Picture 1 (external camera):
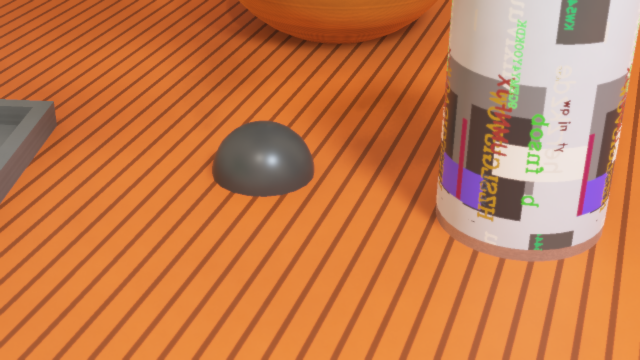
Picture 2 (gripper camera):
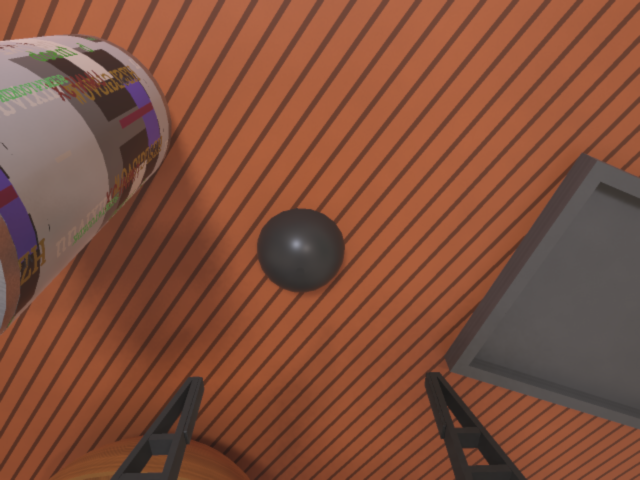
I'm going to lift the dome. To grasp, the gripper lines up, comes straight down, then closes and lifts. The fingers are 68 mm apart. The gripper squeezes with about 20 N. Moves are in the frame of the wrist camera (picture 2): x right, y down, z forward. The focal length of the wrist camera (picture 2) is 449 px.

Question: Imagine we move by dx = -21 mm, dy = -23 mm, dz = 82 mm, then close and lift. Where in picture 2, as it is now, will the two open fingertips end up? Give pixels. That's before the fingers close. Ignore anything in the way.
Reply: (203, 281) and (342, 279)

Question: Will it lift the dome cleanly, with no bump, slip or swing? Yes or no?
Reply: No
